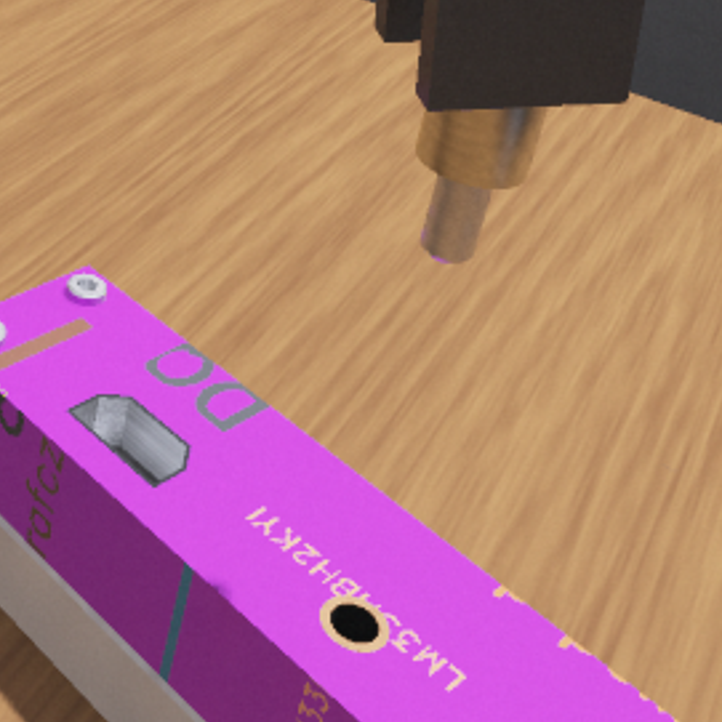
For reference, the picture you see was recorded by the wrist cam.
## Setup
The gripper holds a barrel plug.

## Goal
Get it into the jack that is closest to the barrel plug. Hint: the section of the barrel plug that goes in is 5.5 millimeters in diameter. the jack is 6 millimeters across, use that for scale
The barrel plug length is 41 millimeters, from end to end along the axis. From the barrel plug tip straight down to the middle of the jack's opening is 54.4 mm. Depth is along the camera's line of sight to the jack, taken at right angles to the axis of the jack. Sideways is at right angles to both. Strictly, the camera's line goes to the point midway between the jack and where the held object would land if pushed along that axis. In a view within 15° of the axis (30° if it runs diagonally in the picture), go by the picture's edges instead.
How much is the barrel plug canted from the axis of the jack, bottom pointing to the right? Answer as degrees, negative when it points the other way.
1

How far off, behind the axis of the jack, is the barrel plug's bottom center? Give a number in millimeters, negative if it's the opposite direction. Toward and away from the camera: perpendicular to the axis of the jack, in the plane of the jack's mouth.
-1

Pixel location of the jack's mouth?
(354, 623)

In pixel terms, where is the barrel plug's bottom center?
(444, 253)

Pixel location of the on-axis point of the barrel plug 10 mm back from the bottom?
(468, 169)

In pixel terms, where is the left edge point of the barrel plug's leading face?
(426, 247)

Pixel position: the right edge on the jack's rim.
(378, 633)

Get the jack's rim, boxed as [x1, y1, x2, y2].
[329, 603, 379, 644]

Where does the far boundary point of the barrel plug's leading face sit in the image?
(447, 245)

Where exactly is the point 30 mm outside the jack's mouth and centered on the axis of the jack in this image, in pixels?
(413, 434)

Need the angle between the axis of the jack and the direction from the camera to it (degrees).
45

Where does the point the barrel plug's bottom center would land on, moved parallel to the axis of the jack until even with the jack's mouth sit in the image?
(332, 623)

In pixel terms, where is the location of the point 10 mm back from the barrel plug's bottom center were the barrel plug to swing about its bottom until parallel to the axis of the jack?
(469, 171)
